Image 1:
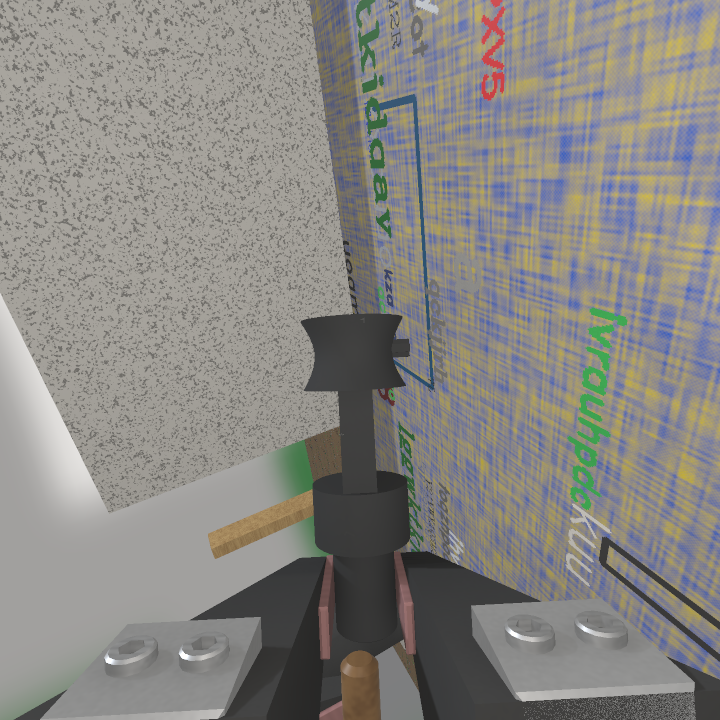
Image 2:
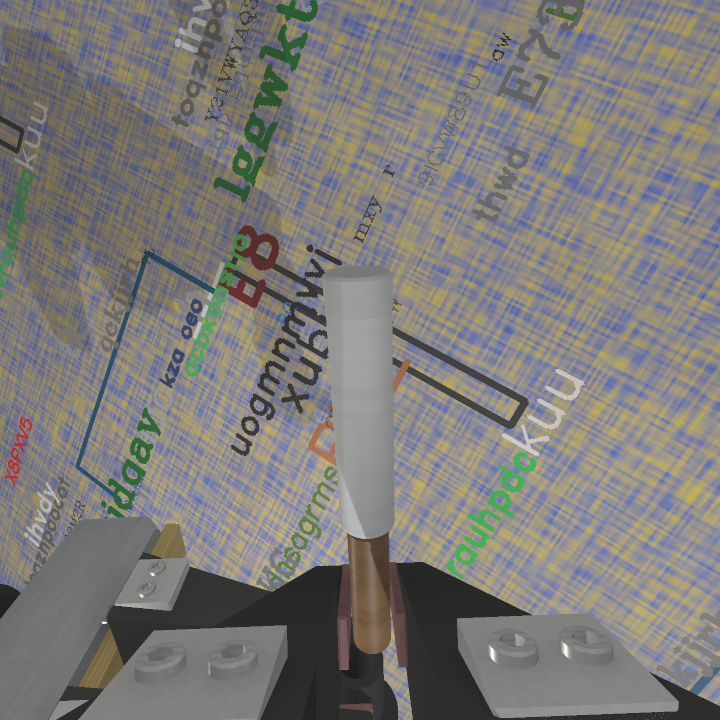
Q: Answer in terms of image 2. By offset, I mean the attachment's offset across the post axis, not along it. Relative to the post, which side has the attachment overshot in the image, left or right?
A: Left

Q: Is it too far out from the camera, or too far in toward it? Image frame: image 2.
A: Too far out from the camera, 2.6 mm.

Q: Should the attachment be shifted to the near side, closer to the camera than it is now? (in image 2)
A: Yes

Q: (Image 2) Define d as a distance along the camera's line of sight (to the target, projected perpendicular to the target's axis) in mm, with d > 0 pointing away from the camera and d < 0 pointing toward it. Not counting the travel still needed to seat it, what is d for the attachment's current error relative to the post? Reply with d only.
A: 2.6
